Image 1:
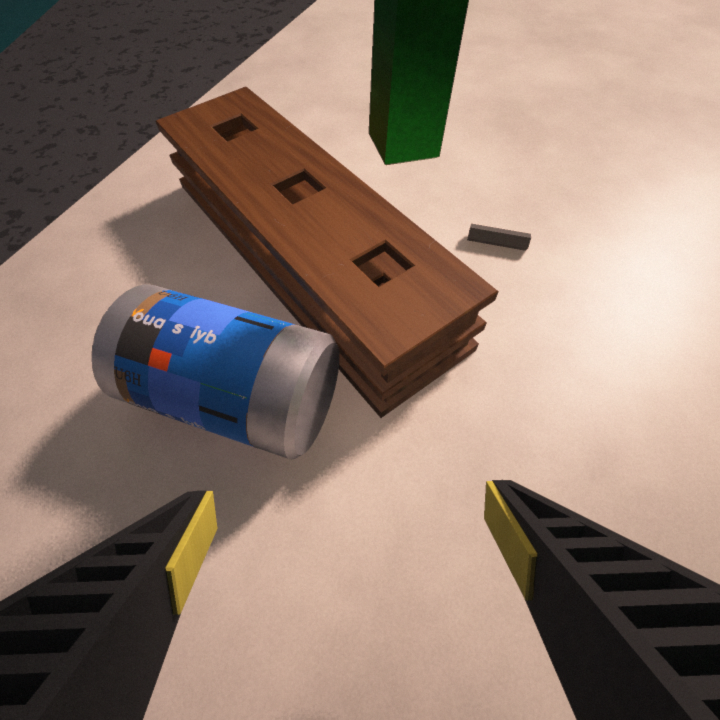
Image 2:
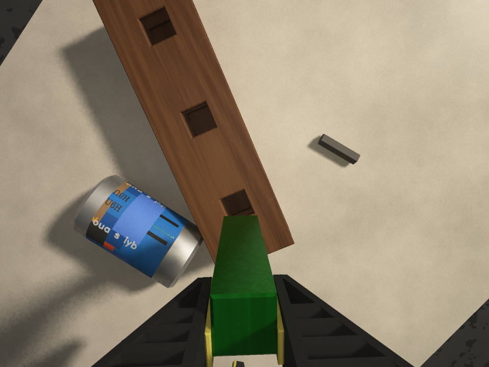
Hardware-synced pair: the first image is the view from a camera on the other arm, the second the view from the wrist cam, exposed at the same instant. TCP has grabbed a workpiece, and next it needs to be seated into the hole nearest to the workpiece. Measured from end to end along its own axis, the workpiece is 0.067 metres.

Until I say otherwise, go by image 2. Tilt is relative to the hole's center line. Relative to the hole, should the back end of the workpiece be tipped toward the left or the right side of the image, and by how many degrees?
Toward the left side, 3 degrees

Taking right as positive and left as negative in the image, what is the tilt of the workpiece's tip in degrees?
-3°

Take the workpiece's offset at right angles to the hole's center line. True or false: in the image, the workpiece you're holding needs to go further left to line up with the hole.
True

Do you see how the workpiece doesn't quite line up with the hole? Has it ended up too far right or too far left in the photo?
It's ended up too far right.

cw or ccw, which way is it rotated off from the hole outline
cw

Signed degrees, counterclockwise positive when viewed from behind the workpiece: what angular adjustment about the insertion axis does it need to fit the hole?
+22

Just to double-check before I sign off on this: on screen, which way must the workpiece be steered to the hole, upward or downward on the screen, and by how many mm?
Upward, 1 mm

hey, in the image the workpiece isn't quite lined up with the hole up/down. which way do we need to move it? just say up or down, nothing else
up

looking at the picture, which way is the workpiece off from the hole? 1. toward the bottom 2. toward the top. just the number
1
